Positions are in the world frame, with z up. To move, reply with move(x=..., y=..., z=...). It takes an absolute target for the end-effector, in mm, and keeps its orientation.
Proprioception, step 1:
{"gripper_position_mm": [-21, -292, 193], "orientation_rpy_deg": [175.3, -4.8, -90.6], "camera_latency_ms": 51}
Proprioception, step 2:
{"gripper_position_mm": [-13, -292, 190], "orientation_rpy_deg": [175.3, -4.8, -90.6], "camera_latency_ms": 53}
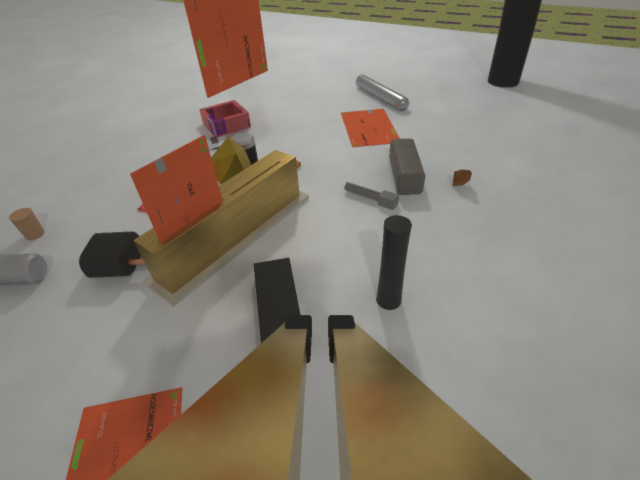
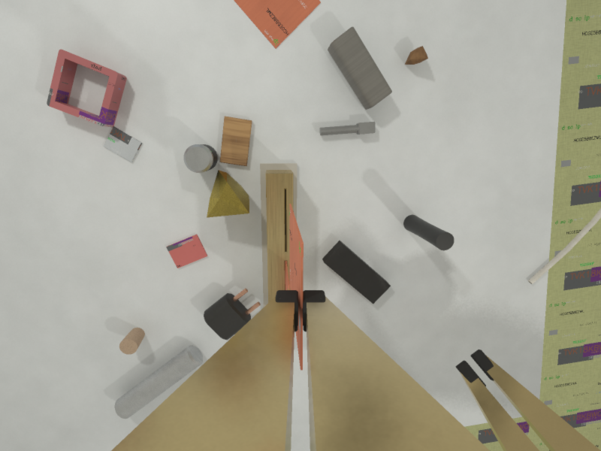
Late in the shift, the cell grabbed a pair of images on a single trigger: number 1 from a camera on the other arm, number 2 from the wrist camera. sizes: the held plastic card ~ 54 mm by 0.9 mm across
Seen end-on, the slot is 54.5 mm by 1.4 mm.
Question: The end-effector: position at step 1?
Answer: [-21, -292, 193]
